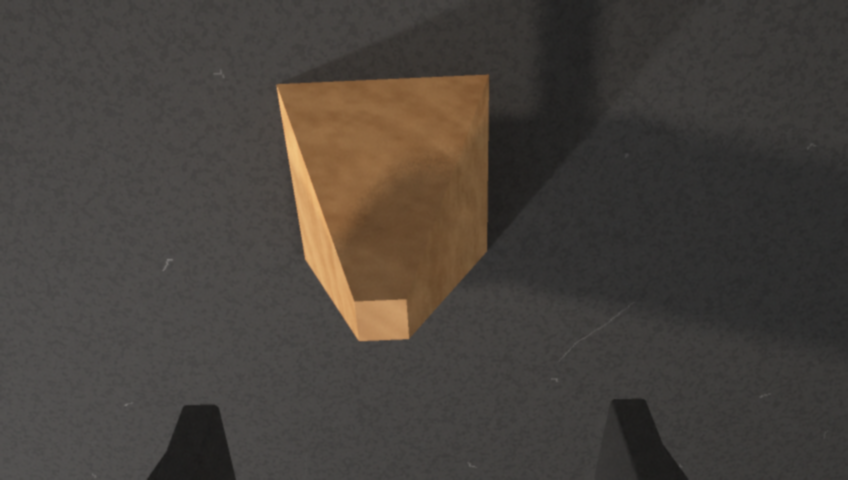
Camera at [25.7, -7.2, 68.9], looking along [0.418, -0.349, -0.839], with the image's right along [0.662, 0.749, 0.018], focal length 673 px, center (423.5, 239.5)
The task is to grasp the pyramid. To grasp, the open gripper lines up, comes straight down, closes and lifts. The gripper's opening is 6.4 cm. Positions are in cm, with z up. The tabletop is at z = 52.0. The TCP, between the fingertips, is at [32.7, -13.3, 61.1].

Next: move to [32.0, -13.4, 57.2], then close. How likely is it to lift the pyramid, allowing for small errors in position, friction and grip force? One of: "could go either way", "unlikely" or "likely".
likely

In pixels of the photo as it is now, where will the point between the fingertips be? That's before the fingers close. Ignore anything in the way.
[389, 286]
